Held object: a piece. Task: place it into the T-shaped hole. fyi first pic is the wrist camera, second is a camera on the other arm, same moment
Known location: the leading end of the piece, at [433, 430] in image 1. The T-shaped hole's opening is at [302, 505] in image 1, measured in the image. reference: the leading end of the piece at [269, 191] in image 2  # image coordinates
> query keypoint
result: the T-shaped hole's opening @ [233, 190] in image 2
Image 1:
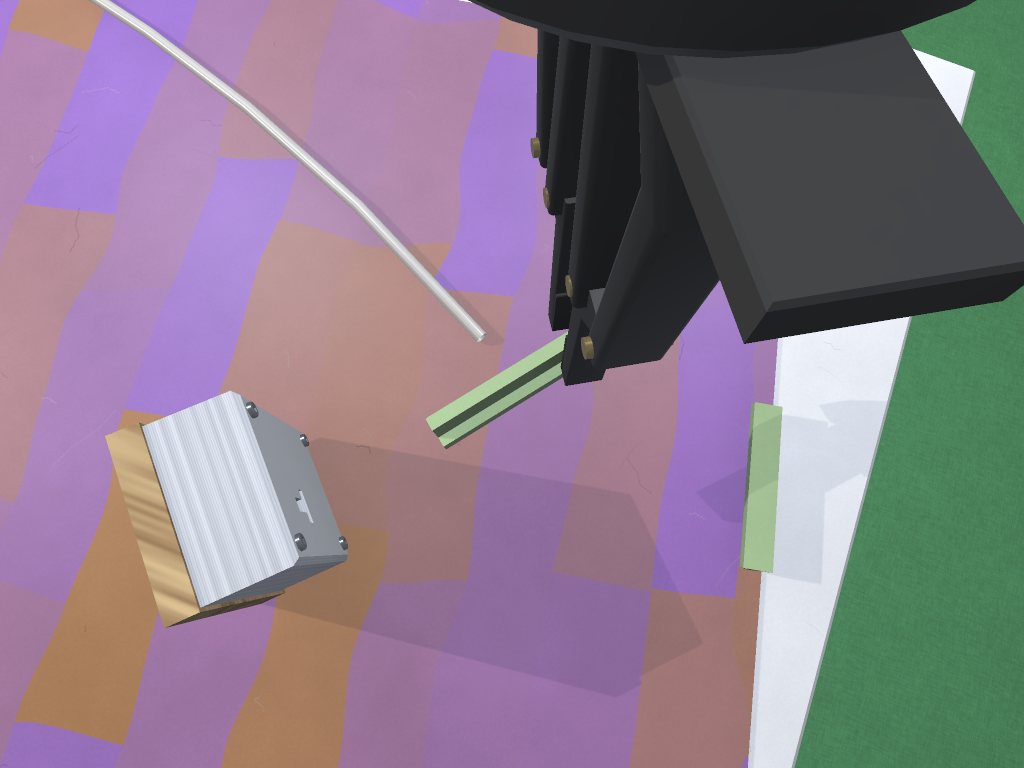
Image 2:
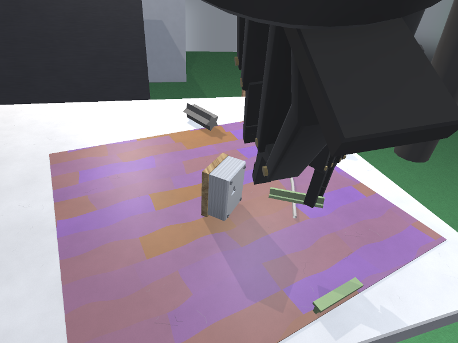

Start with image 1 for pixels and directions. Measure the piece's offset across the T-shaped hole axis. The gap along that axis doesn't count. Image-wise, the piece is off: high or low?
High
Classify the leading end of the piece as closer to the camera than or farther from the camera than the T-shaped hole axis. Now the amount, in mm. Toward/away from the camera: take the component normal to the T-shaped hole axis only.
closer, 13.0 mm
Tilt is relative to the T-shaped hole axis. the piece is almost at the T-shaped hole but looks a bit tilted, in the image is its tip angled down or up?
its tip is angled down.
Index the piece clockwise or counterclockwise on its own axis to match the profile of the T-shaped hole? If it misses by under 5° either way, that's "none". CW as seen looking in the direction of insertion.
counterclockwise
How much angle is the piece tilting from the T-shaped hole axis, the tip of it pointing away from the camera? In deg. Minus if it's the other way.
4
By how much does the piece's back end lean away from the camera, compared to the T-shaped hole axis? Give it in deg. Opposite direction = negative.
-4
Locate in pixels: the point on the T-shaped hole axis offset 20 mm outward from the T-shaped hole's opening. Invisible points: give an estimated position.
[366, 477]
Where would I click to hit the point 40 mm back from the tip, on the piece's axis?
[552, 357]
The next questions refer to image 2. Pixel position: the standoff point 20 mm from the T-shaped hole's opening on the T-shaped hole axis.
[248, 195]
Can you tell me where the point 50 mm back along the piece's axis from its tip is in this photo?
[314, 200]
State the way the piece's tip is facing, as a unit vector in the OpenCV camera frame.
[-0.94, -0.17, 0.28]
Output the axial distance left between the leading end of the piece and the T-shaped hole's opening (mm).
43.9 mm
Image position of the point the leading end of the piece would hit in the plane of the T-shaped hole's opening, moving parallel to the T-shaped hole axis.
[235, 180]
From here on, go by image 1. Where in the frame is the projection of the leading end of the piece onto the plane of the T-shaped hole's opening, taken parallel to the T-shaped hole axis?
[285, 494]
